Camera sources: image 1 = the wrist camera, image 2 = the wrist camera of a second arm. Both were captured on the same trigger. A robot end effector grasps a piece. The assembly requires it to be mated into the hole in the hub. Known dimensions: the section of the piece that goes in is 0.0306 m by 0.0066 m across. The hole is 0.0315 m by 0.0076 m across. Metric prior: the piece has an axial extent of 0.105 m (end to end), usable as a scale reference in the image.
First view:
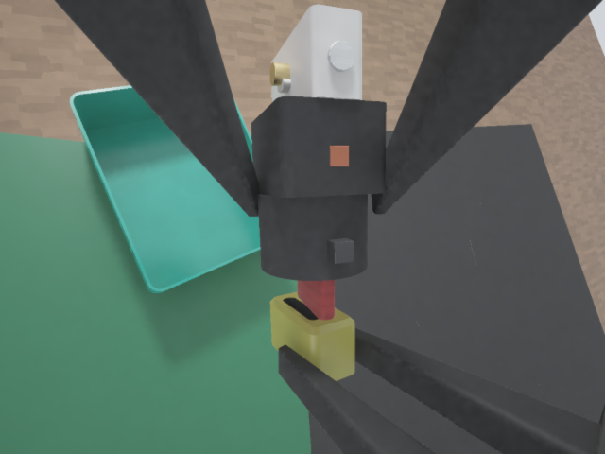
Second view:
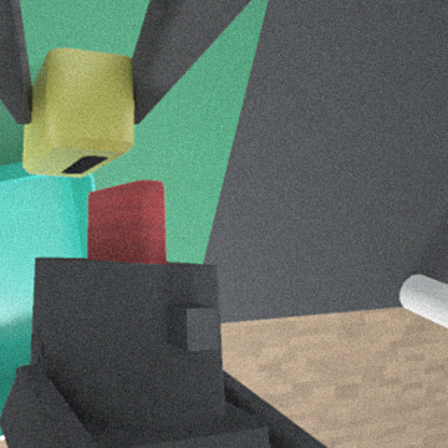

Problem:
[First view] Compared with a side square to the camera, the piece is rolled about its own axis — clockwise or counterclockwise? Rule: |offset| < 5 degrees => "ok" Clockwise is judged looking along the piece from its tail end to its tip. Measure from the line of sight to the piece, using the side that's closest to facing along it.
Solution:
Counterclockwise

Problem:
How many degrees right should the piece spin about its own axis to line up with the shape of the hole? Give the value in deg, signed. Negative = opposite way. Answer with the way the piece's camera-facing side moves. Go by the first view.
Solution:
+10

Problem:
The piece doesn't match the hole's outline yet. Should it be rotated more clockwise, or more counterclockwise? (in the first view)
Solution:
It should be rotated more counterclockwise.

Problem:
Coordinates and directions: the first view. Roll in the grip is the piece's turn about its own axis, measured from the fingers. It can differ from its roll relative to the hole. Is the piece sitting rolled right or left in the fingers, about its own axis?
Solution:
Right

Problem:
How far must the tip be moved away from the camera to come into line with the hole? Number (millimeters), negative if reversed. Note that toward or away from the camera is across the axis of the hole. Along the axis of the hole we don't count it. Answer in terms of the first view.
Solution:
+21.0

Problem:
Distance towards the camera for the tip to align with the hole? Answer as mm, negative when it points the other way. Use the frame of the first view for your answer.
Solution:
-21.0

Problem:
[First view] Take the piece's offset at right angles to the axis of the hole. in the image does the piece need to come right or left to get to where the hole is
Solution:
left

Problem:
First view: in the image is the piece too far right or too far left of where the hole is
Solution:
too far right
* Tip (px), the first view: [314, 306]
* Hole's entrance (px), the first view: [301, 307]
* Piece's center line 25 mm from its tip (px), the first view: [313, 248]
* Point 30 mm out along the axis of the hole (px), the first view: [299, 248]
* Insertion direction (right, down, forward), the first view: [0.03, 0.99, 0.15]
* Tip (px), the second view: [122, 187]
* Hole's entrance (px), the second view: [82, 166]
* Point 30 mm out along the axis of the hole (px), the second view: [80, 265]
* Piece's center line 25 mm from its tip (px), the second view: [122, 288]
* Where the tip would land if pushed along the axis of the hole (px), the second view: [121, 152]
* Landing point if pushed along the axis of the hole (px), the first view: [315, 326]

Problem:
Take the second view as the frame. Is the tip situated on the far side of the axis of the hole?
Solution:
No
